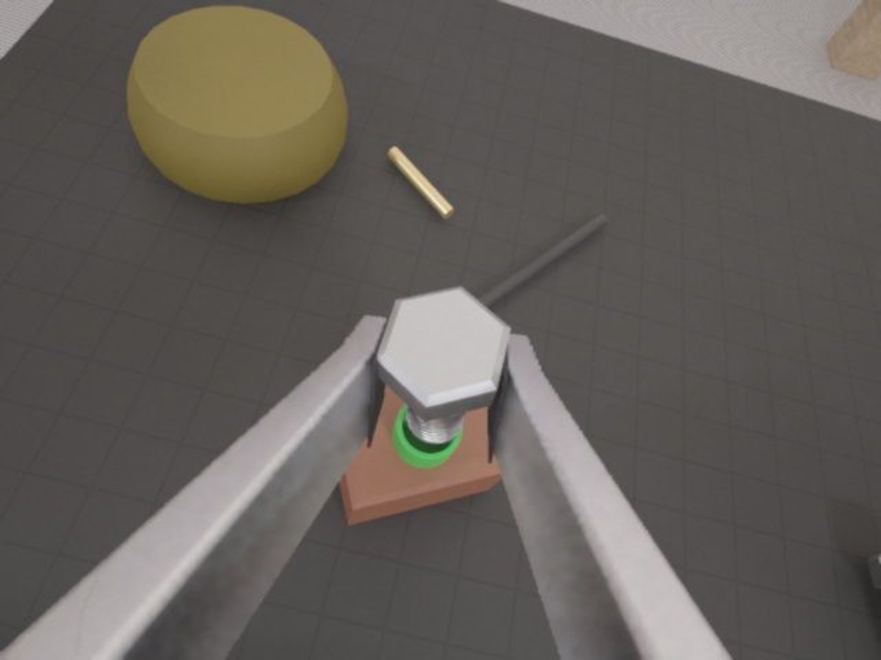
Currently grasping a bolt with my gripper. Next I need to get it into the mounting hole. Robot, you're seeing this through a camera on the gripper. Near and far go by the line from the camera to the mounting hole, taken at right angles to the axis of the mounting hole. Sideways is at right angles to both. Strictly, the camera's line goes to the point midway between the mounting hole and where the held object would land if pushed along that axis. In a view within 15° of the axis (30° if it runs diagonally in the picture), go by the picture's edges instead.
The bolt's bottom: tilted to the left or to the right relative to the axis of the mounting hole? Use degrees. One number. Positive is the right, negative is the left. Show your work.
Bottom at (434,416)
30 mm back along its center line: (440,372)
If it were straight, that would be at (458,374)
The difference has a component of 16.3 px to the left
At about 4.39 px/mm, that's 16.3 / 4.39 = 3.7 mm
Its rear end leans asin(3.7 / 30) = 7° that way, so its bottom points to the right
Final answer: 7
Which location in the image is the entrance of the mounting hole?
(429,425)
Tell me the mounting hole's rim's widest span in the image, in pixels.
57 px
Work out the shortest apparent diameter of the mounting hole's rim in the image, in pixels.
53 px
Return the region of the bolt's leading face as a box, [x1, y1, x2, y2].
[408, 392, 461, 442]
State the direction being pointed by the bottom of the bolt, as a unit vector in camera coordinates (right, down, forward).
[-0.05, 0.47, 0.88]
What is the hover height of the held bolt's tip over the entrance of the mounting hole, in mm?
8.1 mm
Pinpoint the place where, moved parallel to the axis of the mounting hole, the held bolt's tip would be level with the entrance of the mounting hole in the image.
(429,425)
